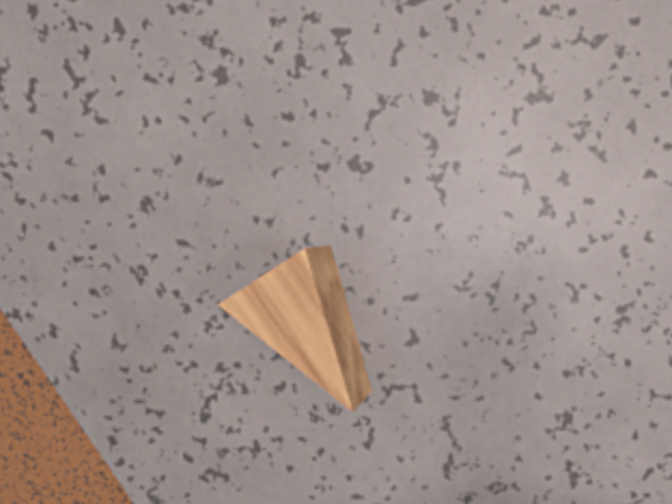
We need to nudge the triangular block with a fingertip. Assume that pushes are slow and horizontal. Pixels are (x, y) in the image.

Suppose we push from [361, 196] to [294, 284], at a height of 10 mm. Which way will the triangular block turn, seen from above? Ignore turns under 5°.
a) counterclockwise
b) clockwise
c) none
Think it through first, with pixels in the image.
In the image, it goes mostly down.
The center of mass is at [307, 317]. Projected to the push's height, it's at [313, 314].
The push's line passes left of the center of mass.
Pushing down, left of the center of mass, turns it counterclockwise.
Answer: a
